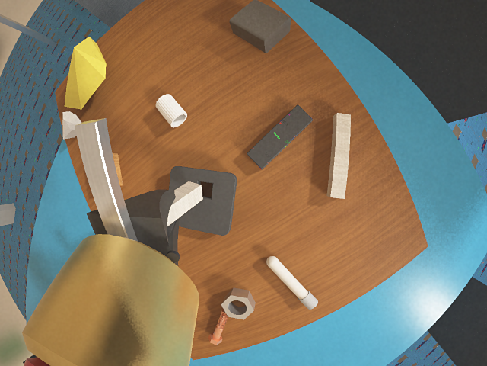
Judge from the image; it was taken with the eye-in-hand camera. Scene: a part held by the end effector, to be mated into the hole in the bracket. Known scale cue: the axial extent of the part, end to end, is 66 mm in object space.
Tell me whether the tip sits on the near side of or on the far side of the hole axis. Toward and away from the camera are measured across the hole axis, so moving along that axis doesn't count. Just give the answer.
Far side
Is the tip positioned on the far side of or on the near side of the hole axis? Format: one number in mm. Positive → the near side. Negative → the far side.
-3
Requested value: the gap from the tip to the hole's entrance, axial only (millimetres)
11 mm
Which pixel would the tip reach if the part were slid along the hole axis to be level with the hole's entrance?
[200, 189]
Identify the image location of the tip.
[195, 190]
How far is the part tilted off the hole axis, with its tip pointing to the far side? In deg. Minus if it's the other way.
-25
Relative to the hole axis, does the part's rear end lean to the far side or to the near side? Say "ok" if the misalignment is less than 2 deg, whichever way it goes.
Far side
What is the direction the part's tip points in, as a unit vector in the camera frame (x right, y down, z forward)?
[0.46, -0.40, 0.79]
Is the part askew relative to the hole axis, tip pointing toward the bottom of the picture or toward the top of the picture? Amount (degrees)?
Up, 16 deg
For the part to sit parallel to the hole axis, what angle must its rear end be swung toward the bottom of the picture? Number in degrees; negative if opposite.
-16
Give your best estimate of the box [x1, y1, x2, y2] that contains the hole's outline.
[196, 181, 212, 198]
